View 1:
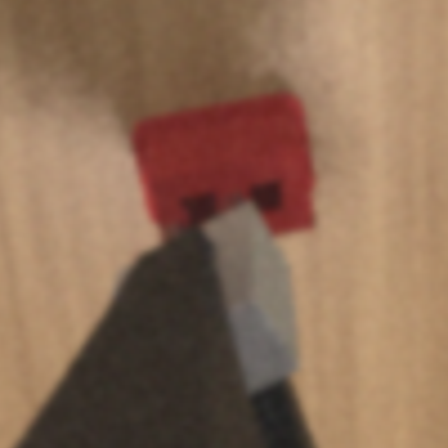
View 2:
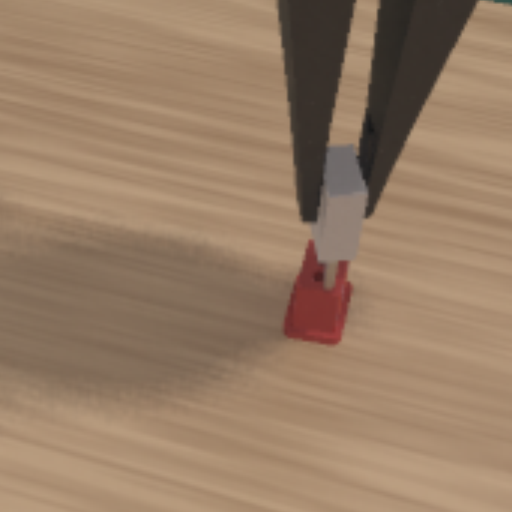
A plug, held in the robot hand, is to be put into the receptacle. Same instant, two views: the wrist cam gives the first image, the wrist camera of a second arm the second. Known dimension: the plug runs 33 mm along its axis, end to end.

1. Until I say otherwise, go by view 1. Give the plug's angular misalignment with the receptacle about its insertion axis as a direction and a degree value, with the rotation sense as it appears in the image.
anticlockwise 20 deg
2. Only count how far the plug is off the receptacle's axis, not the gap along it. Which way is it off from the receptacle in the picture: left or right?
Left
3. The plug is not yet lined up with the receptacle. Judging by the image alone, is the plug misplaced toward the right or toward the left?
Toward the left
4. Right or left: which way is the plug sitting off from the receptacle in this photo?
left
